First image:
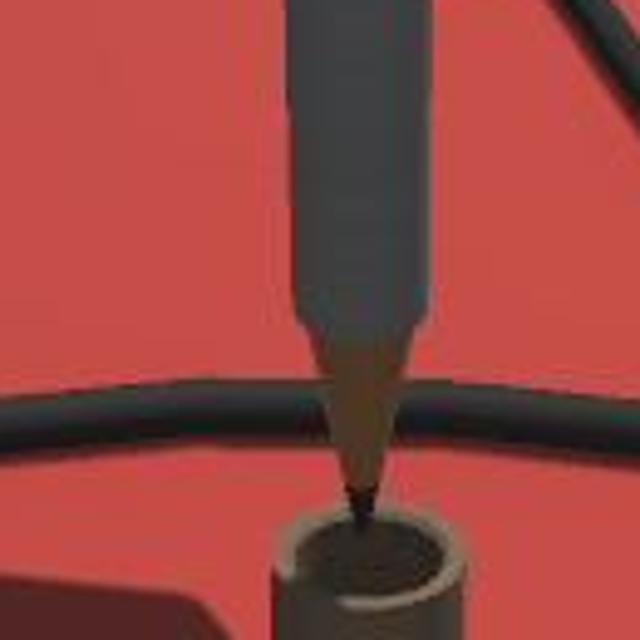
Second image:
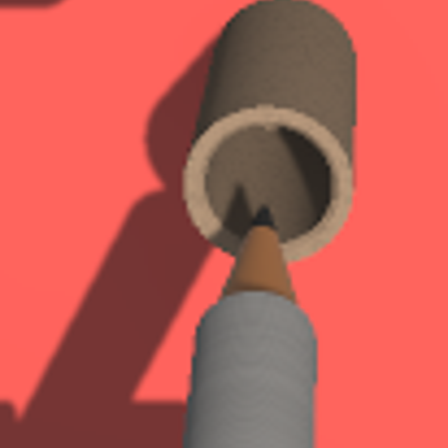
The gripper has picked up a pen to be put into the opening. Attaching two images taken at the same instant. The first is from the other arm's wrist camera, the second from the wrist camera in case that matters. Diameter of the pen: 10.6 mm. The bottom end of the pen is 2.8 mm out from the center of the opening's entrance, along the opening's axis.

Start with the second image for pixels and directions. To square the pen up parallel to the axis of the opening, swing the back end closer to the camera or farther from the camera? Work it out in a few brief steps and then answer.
Leading end at (264, 210)
30 mm back along its center line: (252, 389)
If it were straight, that would be at (245, 351)
The difference has a component of 38.7 px farther from the camera
At about 10.67 px/mm, that's 38.7 / 10.67 = 3.6 mm
Its back end leans asin(3.6 / 30) = 7° that way, so its leading end points closer to the camera
Answer: Closer
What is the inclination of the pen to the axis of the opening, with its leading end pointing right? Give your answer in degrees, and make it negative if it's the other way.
-2
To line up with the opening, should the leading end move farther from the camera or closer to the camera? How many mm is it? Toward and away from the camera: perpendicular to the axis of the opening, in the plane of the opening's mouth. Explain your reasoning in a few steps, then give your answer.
The second image: leading end at (264, 210), opening at (268, 187)
The first image: leading end at (362, 531), opening at (368, 552)
Let g be the gap along the axis, d the offset away from the second image's camera, and s the offset to the right in the second image
s ≈ -0.2 mm
In the second image it looks 2.2 mm out along the axis: 0.38 g + 0.92 d = 2.2
In the first image it looks 1.7 mm out along the axis: 0.84 g - 0.52 d - 0.18 s = 1.7
Solving: g = 2.8 mm, d = 1.3 mm
Answer: Closer, 1.3 mm
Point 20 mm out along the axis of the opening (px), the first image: (369, 342)
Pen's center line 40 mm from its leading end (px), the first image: (359, 114)
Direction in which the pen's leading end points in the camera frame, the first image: [-0.03, 0.80, 0.59]
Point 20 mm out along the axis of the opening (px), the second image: (257, 273)
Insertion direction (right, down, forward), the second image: [0.02, -0.45, 0.89]
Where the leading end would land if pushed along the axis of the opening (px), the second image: (265, 199)
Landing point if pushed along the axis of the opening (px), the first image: (361, 559)
